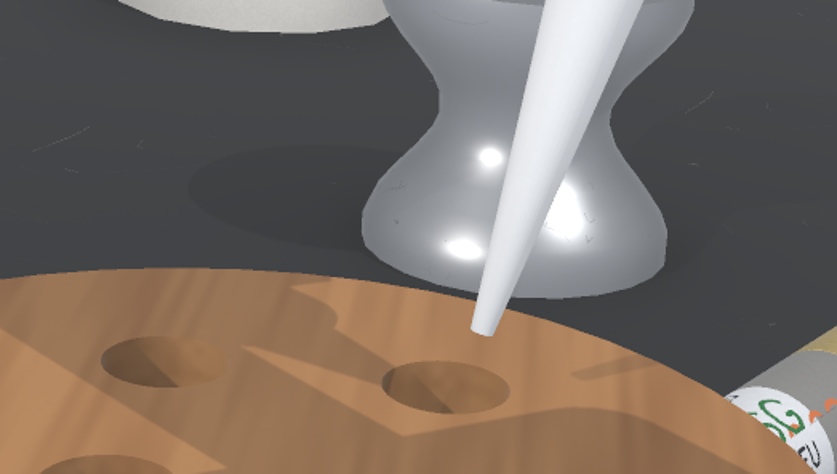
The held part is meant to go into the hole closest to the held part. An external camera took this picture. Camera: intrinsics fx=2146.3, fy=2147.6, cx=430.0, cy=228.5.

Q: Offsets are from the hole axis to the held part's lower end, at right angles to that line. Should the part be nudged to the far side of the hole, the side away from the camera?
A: Yes
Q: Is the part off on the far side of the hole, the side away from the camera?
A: No
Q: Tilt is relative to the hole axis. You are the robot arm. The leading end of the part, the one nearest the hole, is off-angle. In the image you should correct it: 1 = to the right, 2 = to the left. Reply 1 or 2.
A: 1
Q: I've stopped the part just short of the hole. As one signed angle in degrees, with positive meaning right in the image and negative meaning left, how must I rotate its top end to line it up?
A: -14°
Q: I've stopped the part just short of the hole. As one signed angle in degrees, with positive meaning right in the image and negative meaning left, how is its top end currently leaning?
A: 14°
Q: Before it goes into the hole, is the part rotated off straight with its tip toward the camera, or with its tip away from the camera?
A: It's rotated with its tip toward the camera.
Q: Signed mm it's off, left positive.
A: -3 mm
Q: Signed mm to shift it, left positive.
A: 3 mm
